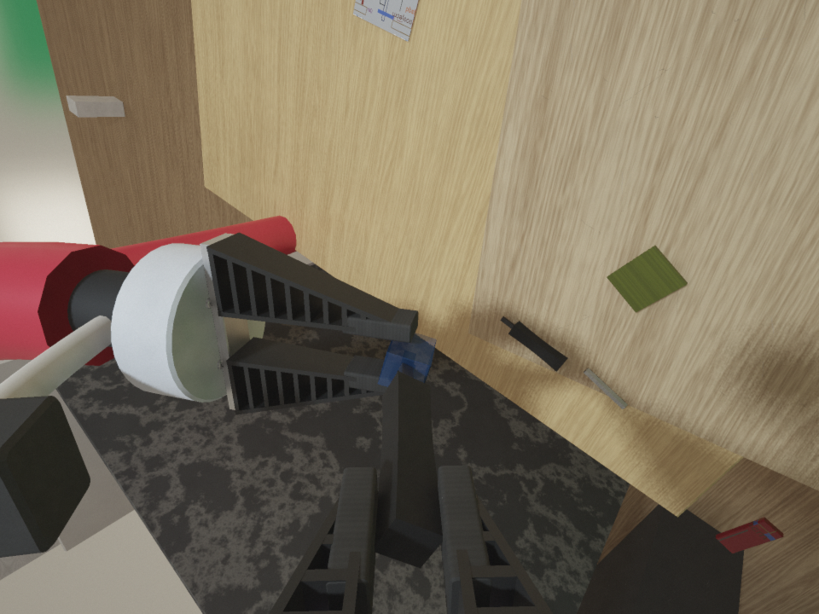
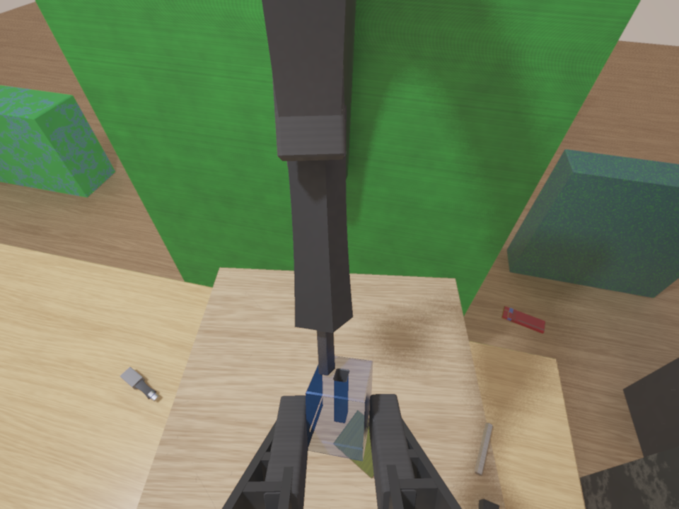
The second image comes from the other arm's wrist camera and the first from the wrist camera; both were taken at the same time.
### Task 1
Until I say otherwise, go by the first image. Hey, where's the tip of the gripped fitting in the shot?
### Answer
(405, 368)
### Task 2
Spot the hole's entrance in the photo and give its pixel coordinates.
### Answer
(403, 375)
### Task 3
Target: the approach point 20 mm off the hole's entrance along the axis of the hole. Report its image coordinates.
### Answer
(394, 405)
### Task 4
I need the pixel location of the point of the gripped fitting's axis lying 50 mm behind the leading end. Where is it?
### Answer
(407, 453)
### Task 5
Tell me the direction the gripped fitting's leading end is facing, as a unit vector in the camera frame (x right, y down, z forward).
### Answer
[-0.02, -0.41, 0.91]
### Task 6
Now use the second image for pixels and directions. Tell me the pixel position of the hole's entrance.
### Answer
(341, 375)
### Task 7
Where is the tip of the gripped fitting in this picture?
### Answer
(327, 371)
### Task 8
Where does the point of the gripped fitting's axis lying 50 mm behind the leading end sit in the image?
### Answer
(319, 214)
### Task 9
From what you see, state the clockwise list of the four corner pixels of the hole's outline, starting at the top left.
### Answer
(337, 368), (349, 370), (345, 381), (333, 380)
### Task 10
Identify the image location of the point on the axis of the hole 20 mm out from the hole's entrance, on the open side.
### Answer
(341, 319)
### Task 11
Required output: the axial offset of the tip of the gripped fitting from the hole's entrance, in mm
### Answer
0.7 mm
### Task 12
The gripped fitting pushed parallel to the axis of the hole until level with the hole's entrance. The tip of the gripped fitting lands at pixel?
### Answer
(327, 373)
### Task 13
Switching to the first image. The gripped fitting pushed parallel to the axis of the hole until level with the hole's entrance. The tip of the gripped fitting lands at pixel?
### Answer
(406, 367)
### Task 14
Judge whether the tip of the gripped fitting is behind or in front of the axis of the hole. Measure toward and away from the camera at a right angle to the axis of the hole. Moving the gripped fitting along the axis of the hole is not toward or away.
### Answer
In front
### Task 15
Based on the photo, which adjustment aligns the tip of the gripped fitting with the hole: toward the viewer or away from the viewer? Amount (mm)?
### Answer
Away, 4.7 mm
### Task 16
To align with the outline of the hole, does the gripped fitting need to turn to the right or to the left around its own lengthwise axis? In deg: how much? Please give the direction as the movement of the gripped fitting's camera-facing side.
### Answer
Left, 14°
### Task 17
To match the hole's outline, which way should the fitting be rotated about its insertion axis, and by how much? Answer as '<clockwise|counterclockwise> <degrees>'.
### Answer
counterclockwise 14
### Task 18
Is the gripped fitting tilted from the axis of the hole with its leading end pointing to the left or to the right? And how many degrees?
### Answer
Left, 9°
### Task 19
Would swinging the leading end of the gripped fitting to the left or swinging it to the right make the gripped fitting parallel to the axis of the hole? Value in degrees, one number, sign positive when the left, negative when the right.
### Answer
-9
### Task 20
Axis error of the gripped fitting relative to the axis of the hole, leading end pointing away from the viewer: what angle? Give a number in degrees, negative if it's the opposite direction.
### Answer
4
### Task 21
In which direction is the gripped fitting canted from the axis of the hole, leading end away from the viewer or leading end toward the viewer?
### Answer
Away
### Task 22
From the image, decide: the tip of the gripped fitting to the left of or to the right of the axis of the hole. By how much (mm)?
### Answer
0.0 mm
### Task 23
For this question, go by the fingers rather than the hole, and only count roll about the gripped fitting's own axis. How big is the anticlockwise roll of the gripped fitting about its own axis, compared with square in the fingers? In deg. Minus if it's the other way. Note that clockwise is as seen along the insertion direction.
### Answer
-29
